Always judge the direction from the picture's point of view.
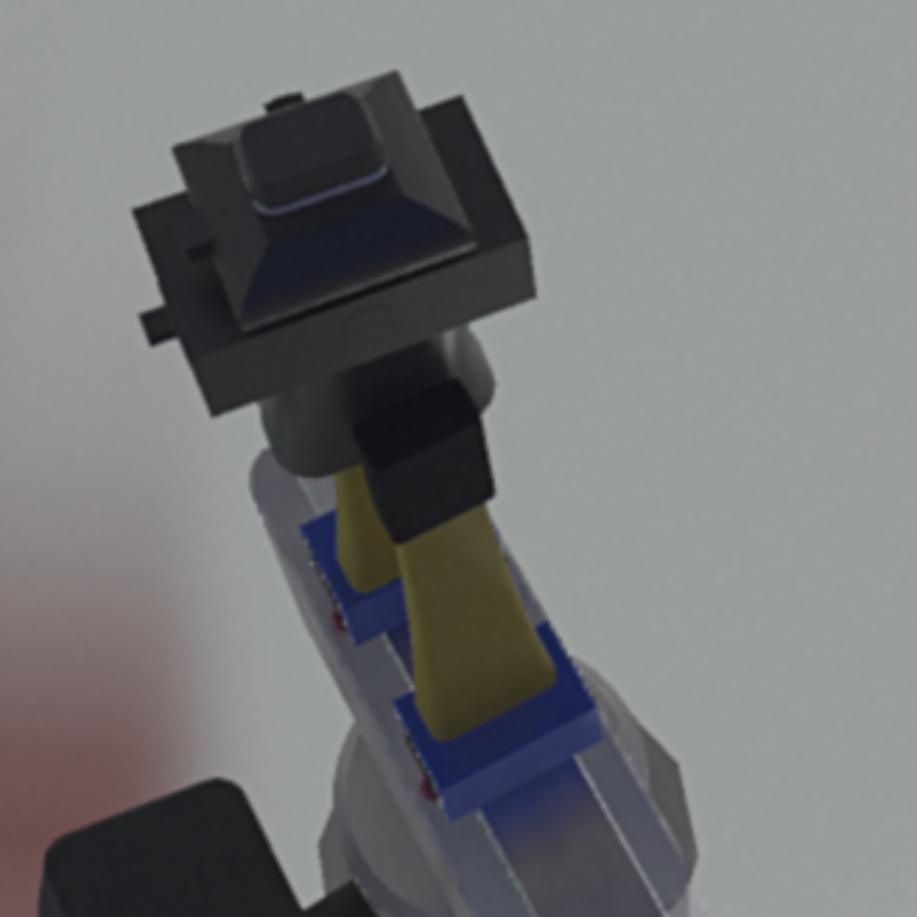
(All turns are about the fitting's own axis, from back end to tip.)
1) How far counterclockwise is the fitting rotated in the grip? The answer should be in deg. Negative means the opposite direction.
-6
